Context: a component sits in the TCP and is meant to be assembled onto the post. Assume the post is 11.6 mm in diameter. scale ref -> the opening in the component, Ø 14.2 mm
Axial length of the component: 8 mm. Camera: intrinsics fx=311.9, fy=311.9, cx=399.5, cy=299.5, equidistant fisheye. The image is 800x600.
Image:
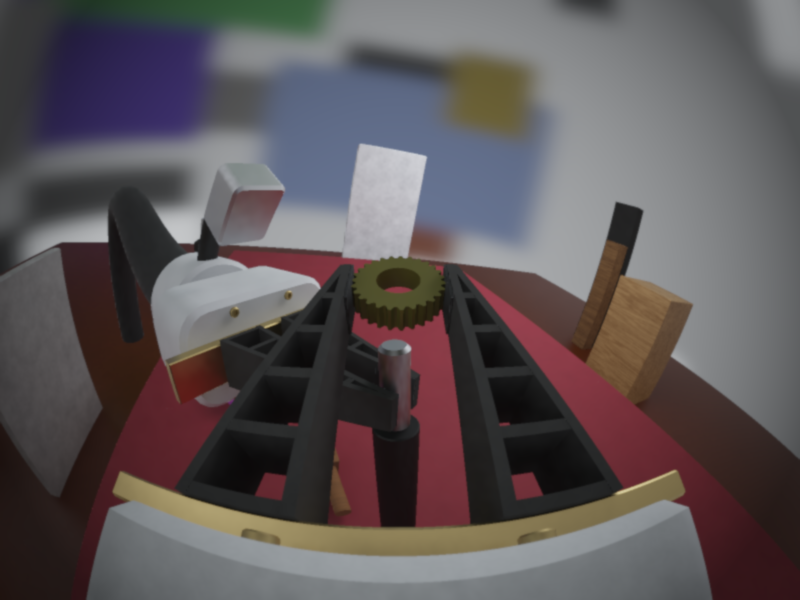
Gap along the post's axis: 16.2 mm
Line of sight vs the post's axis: 65 degrees

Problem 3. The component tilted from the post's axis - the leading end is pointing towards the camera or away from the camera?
Away

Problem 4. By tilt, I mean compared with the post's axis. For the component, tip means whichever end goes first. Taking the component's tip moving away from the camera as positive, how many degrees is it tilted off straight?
21°
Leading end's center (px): [398, 299]
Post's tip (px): [394, 344]
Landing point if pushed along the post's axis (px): [398, 343]

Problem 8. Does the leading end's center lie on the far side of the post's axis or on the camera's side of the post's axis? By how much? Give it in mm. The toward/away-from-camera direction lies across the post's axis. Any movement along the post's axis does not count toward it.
0.8 mm to the far side

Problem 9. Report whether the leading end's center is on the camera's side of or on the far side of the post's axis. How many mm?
0.8 mm to the far side
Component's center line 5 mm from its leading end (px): [398, 287]
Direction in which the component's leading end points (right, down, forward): [0.00, 0.79, 0.62]
